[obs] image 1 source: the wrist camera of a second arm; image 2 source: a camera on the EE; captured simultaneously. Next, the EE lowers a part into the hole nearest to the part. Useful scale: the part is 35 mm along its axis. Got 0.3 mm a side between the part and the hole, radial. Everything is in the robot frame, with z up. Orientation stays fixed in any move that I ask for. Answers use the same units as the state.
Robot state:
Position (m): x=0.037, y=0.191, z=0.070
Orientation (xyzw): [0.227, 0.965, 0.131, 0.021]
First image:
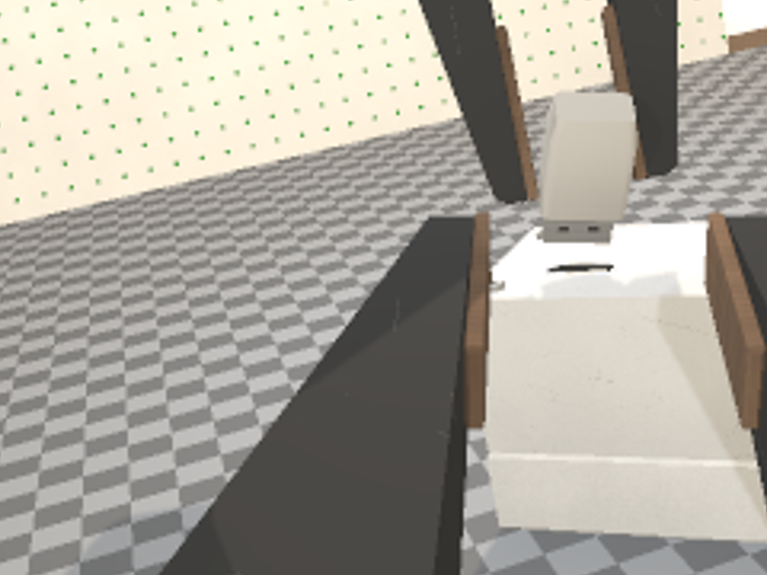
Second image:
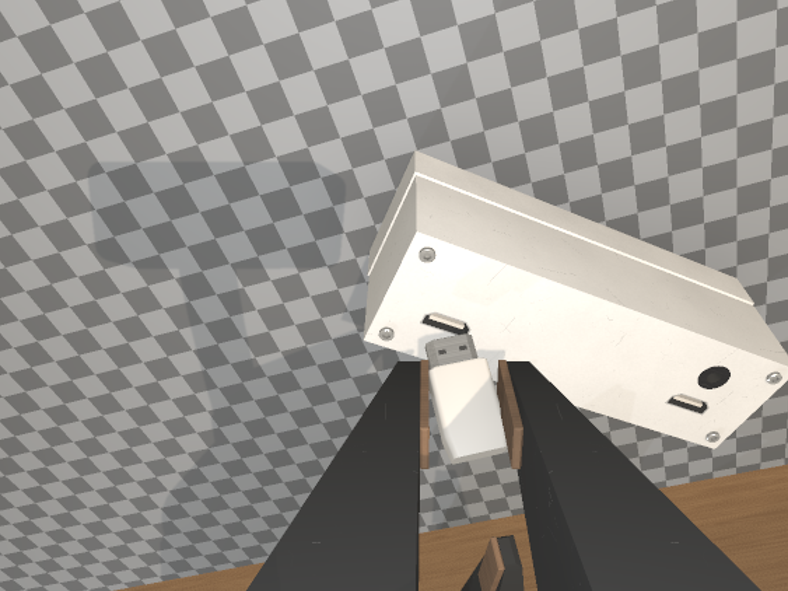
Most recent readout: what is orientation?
[0.227, 0.965, 0.131, 0.021]
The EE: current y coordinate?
0.191
